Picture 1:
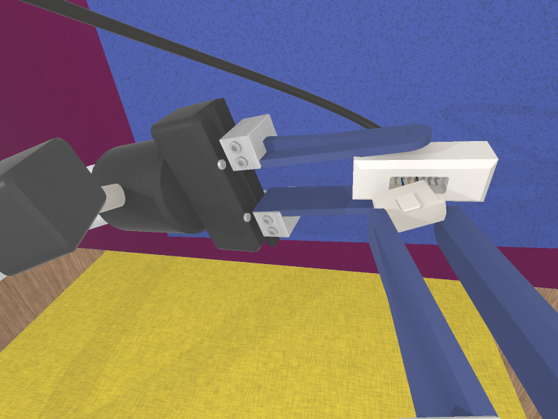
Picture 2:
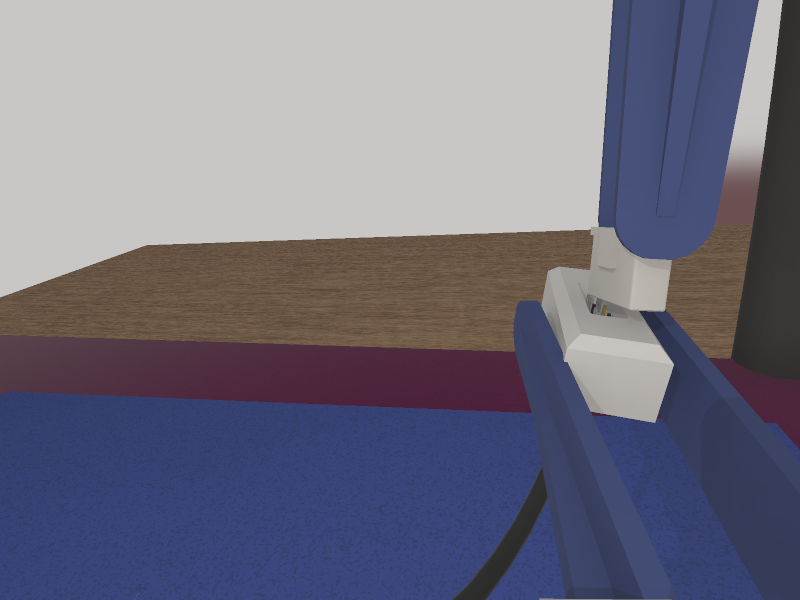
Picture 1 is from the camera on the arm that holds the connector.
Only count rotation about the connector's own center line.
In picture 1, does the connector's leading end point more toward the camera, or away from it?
away

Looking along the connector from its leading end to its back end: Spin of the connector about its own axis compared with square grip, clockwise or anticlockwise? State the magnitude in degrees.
clockwise, 18.0°
